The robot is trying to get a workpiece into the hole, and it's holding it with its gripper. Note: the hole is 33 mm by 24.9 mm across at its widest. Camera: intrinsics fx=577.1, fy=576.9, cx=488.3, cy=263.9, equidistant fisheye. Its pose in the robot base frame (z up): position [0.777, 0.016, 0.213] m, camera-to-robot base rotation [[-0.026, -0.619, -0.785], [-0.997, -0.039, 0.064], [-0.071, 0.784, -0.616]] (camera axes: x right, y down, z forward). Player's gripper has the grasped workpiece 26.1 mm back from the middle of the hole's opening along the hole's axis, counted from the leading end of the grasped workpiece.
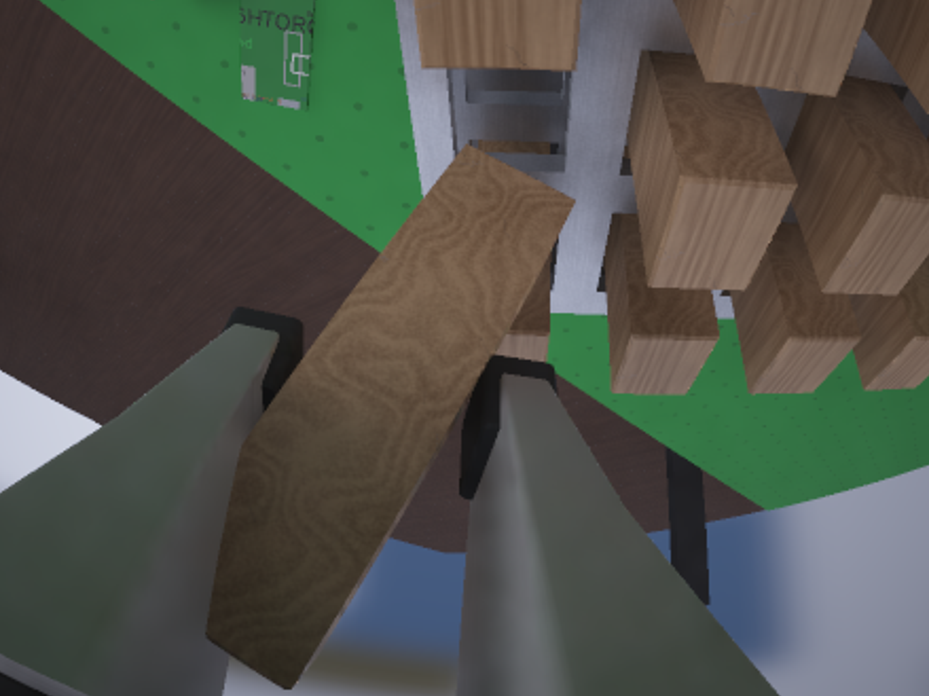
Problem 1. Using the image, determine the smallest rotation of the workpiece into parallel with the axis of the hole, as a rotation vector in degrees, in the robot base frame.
[23, 1, 0]
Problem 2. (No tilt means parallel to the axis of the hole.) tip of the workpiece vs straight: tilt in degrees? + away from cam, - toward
-2°
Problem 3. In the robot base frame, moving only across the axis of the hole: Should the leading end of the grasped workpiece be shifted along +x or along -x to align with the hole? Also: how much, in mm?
+x, 4 mm
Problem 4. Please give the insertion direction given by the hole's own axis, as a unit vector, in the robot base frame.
[0.00, 0.00, -1.00]
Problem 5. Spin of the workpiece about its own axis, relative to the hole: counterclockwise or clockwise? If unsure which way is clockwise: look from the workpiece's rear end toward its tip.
clockwise
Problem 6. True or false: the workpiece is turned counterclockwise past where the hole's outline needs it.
False
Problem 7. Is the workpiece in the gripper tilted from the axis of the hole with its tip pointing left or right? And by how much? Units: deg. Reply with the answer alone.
right, 23°
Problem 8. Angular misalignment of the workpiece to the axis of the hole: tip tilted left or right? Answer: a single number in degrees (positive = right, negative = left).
23
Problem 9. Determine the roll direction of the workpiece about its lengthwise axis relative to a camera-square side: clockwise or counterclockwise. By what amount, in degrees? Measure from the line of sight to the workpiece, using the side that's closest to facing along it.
counterclockwise, 8°
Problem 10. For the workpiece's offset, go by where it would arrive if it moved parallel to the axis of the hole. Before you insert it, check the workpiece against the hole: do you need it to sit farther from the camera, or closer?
Closer
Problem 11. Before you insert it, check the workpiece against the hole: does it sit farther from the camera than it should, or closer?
Farther
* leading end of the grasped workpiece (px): (504, 219)
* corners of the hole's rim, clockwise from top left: (443, 42), (575, 45), (565, 172), (455, 169)
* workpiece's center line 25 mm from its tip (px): (435, 327)
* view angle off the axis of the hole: 37°
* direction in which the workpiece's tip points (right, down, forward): [0.45, -0.72, 0.53]
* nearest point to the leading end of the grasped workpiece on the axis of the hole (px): (503, 201)
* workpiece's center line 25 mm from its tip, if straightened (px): (496, 339)
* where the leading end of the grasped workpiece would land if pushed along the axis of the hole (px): (511, 128)
